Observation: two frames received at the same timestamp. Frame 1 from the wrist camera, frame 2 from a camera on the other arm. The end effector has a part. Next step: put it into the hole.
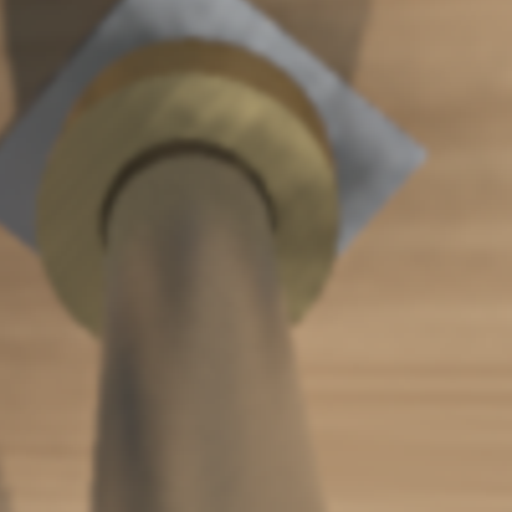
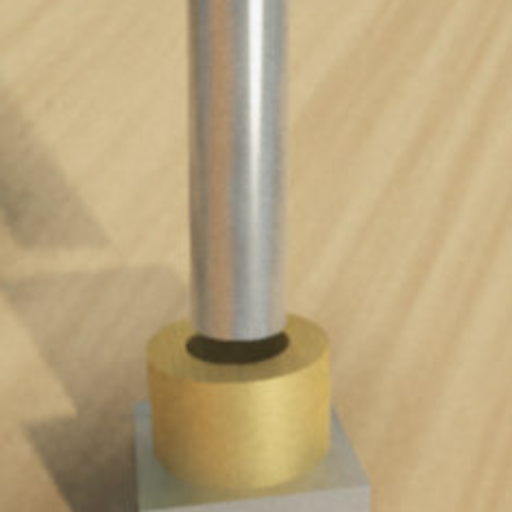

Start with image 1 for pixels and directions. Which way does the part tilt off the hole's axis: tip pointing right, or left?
left
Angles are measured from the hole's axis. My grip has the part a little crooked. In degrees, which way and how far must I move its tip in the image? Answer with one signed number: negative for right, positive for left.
-3°
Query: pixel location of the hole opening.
(187, 223)
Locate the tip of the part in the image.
(189, 235)
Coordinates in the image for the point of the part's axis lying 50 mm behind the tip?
(205, 480)
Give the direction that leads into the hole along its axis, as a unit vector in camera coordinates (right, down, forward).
[-0.02, -0.16, 0.99]
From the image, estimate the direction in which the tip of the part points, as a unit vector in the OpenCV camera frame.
[-0.08, -0.16, 0.98]
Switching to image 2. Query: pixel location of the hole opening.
(237, 342)
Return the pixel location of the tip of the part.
(238, 322)
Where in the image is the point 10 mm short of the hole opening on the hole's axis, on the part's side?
(234, 279)
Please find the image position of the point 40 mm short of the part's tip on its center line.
(238, 48)
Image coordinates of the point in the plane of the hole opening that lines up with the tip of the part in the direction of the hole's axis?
(238, 342)
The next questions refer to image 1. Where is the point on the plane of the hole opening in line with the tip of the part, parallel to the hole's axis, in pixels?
(190, 224)
